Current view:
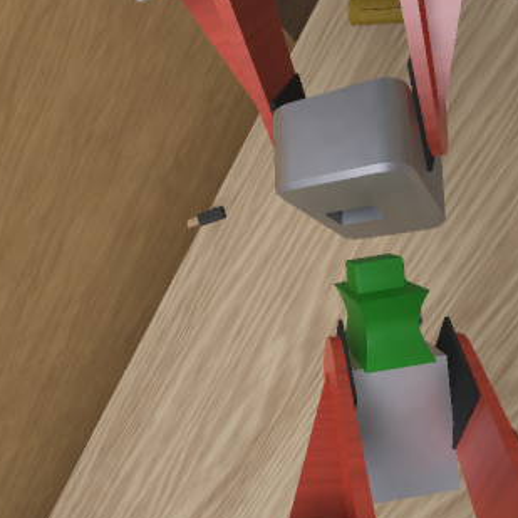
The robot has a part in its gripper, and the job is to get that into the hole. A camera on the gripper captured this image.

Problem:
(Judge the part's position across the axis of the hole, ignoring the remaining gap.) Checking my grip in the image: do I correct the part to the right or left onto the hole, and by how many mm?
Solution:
Left, 3.1 mm
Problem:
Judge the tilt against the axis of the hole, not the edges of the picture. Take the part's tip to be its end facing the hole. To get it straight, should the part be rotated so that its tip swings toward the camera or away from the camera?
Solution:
Away from the camera
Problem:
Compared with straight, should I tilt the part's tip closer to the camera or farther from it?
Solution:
Farther from the camera.
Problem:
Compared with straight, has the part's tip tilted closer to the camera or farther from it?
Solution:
Closer to the camera.
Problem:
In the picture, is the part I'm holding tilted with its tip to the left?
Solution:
Yes
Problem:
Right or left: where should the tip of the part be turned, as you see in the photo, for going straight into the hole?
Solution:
right
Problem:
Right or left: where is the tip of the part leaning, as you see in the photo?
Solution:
left
